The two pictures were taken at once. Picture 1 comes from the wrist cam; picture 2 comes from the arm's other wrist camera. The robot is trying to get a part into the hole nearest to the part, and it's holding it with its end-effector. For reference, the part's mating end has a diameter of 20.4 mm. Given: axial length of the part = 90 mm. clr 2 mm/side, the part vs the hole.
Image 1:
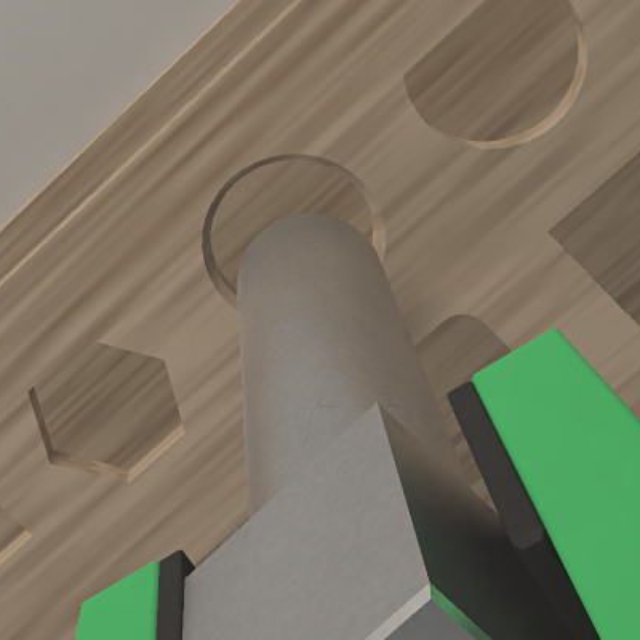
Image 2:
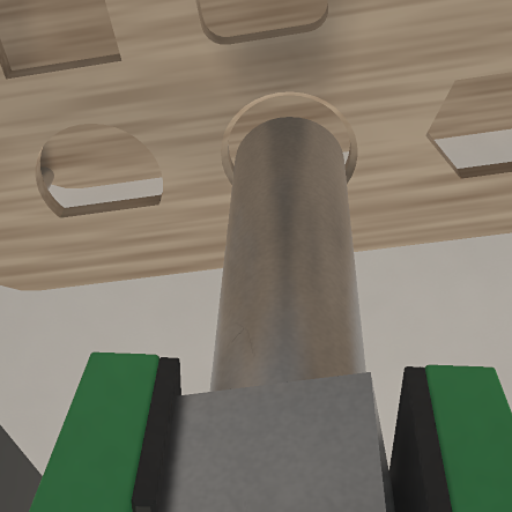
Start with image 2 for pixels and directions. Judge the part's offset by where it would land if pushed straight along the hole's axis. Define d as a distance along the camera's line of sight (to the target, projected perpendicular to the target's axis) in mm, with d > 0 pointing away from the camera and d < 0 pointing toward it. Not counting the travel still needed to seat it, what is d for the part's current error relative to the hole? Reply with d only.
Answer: -3
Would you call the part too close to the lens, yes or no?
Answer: Yes
